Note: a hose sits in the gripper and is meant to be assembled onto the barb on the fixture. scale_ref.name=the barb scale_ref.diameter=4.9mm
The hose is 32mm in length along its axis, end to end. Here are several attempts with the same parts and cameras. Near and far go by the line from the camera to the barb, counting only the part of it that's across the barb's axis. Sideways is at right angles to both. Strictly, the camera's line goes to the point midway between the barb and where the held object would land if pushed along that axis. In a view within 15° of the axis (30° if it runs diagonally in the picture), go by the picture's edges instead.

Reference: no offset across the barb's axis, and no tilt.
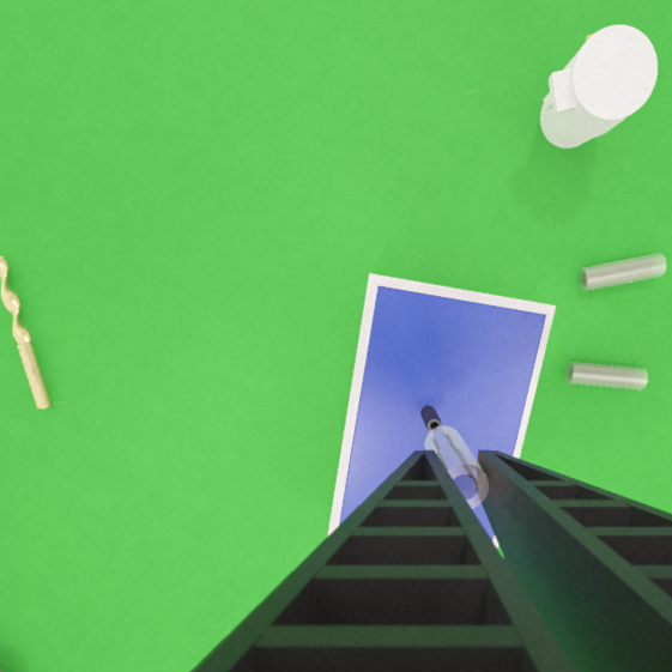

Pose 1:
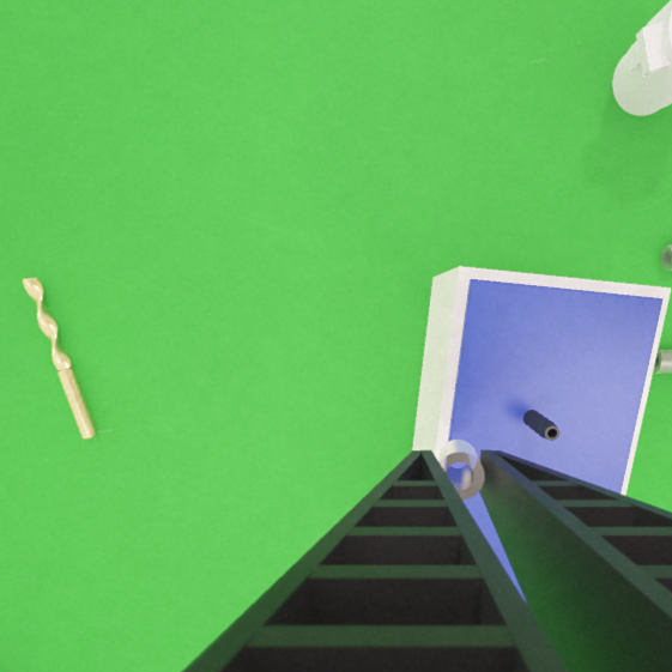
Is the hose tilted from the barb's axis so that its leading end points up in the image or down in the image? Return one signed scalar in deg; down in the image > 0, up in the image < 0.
+10

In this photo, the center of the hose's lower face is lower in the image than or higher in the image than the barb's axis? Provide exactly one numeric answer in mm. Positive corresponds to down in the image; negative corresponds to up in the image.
+5.8

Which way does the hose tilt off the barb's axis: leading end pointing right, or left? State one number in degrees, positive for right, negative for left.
+8

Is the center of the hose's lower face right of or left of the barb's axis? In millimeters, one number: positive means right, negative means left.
-23.6

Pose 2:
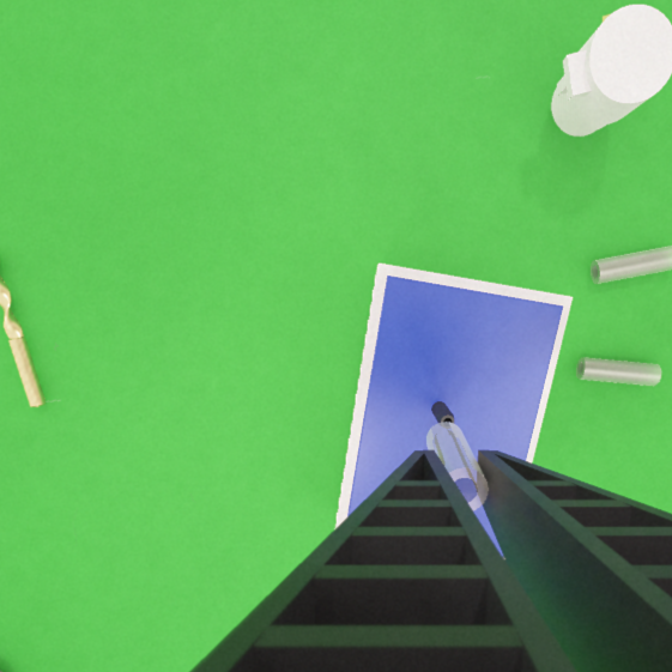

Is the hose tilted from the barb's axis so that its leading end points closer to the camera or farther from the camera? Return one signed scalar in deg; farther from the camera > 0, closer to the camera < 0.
-2

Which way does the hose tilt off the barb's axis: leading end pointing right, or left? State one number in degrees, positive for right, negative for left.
+3

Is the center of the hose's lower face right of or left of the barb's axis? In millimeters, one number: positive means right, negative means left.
-2.9

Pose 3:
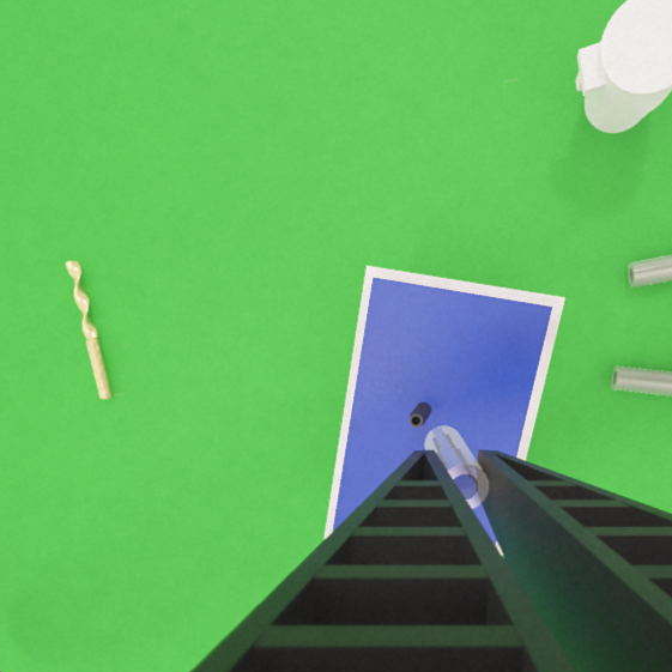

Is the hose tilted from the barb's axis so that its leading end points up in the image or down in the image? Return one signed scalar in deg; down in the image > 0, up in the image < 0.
-2

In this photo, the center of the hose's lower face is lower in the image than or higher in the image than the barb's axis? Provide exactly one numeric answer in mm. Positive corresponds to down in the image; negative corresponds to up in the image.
+3.2

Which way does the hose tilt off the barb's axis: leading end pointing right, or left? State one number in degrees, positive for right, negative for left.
-12

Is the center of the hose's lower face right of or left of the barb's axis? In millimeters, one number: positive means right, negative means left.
+8.4

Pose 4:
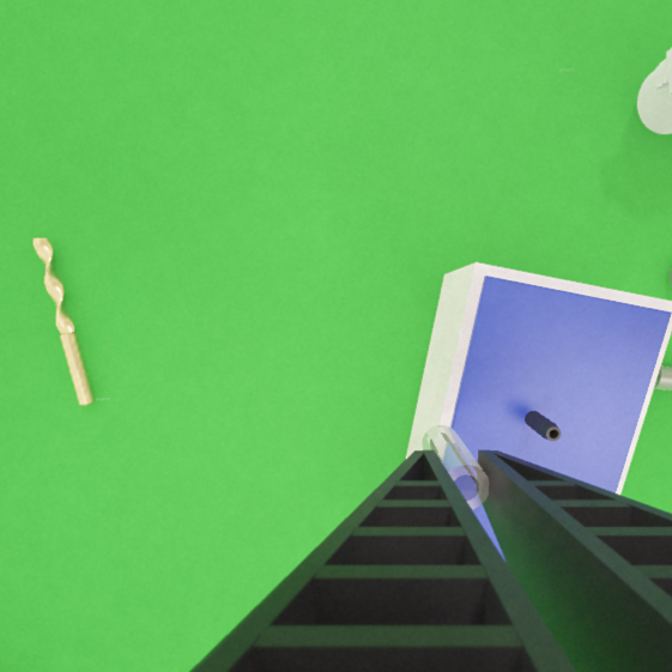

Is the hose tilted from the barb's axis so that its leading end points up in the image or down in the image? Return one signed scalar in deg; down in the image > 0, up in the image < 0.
-1

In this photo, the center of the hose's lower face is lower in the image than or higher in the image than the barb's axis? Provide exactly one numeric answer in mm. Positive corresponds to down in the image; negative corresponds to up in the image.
+1.5

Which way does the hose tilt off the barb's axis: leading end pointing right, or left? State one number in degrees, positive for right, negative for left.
-2

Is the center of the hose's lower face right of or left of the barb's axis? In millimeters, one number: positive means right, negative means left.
-28.9

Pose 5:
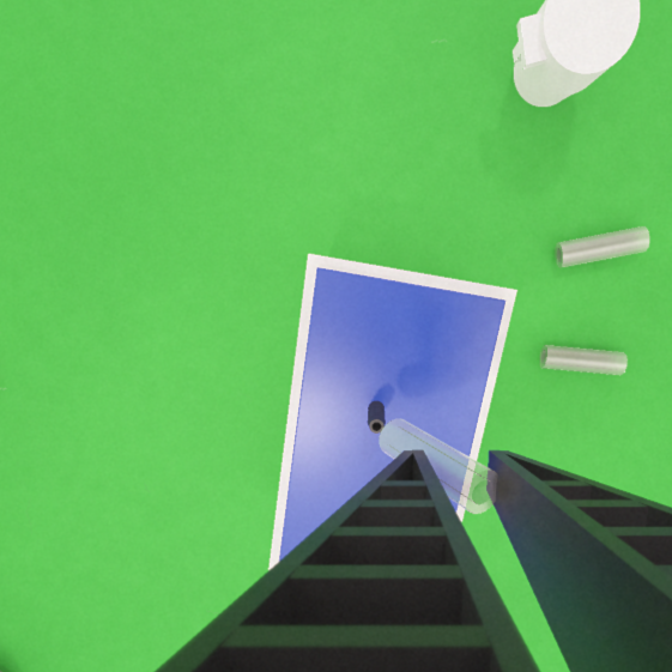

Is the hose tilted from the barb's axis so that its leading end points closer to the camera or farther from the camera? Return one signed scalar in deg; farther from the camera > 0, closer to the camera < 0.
-7

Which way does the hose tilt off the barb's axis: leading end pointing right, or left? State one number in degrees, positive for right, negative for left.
-29

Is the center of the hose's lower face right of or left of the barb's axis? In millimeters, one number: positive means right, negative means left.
+4.3
